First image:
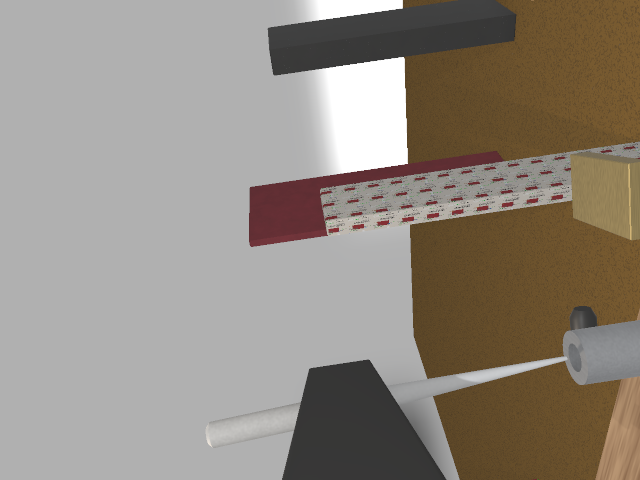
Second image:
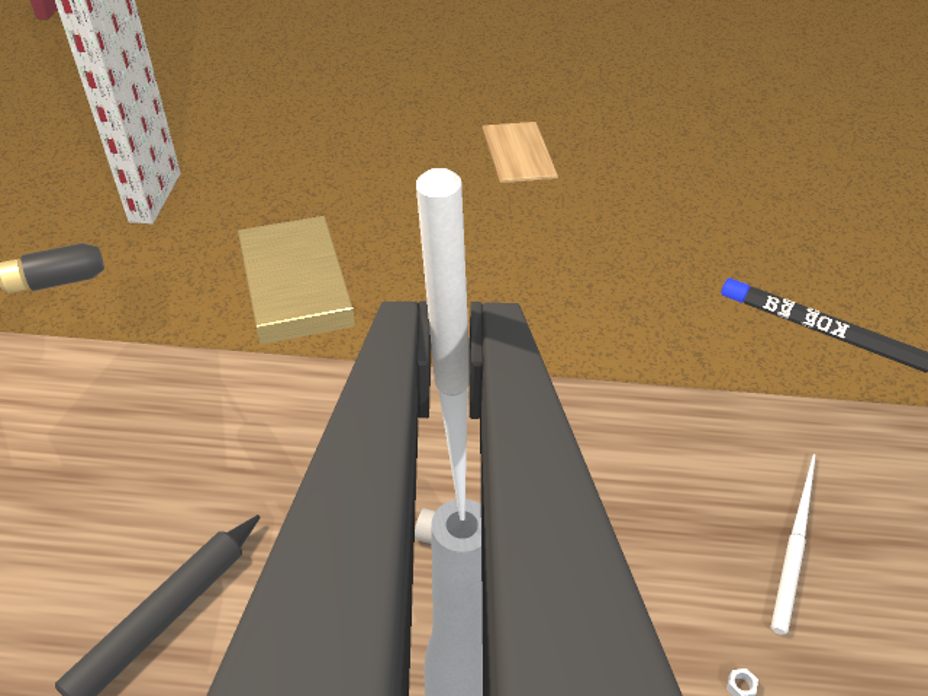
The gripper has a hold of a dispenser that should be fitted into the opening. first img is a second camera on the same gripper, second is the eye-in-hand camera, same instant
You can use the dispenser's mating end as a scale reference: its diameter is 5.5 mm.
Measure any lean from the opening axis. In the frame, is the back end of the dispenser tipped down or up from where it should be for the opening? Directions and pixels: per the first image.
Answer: down
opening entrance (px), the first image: (574, 357)
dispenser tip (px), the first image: (566, 358)
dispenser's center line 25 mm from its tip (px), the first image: (470, 378)
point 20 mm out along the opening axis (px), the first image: (497, 369)
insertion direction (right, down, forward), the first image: [0.99, -0.15, 0.01]
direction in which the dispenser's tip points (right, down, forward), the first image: [0.98, -0.21, 0.01]
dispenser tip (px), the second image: (462, 518)
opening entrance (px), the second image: (462, 524)
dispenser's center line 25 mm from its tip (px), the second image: (457, 454)
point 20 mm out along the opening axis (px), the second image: (463, 472)
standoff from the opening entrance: 2 mm
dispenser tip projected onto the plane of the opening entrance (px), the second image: (462, 523)
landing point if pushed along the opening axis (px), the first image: (574, 356)
